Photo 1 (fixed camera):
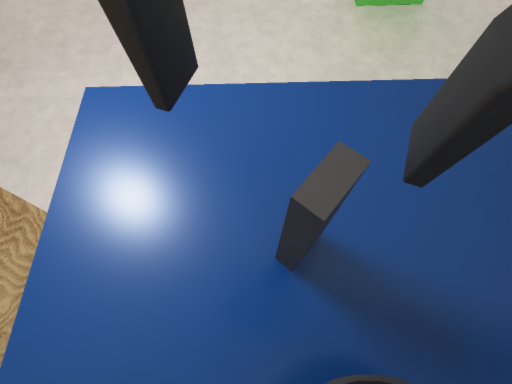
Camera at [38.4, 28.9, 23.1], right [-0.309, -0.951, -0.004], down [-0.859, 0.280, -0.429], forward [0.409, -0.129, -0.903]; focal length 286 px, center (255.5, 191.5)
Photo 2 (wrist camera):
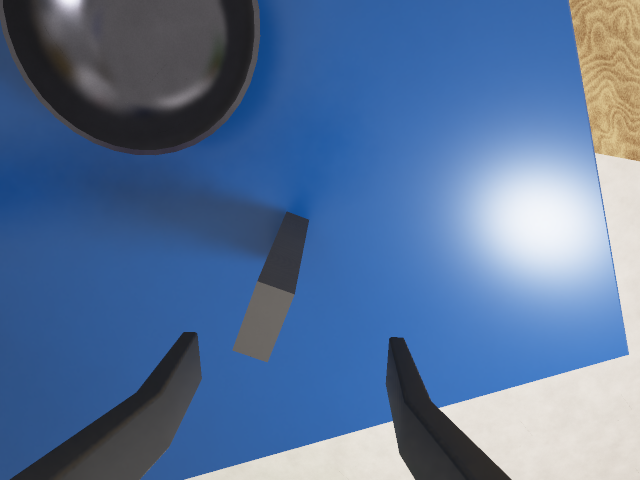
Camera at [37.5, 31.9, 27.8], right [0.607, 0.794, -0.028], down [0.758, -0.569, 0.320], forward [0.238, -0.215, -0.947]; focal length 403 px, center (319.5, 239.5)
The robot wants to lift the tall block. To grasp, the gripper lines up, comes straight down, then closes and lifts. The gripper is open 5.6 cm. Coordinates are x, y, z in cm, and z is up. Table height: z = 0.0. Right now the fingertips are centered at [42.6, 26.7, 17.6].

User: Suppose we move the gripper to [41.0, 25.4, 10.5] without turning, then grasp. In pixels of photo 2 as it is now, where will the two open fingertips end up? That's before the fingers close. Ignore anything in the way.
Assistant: [203, 257] and [323, 260]

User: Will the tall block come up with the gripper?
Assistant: No.

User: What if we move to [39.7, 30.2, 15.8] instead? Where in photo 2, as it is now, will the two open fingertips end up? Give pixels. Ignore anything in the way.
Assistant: [236, 199] and [420, 202]

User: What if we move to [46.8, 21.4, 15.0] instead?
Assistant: [194, 455] and [330, 460]

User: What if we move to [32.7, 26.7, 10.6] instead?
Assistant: [88, 86] and [225, 88]

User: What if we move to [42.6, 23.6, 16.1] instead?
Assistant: [149, 375] and [308, 380]

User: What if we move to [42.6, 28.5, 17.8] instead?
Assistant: [245, 328] and [442, 333]

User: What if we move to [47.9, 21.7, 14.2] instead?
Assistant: [222, 452] and [350, 457]

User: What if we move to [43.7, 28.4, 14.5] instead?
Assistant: [280, 303] and [432, 307]

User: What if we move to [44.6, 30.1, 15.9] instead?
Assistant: [331, 317] and [500, 321]
